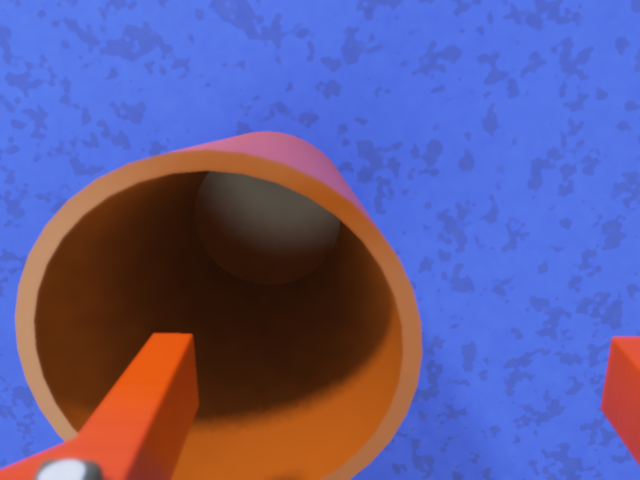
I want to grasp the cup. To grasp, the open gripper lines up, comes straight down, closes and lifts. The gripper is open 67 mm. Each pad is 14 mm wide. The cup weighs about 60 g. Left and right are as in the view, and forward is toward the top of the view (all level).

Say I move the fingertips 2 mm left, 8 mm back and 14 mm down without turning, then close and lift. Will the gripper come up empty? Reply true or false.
false

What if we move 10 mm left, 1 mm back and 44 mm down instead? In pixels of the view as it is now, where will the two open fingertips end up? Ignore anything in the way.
[194, 273] and [483, 274]

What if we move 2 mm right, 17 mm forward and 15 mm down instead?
[218, 243] and [595, 244]

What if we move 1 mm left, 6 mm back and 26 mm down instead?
[219, 332] and [544, 334]
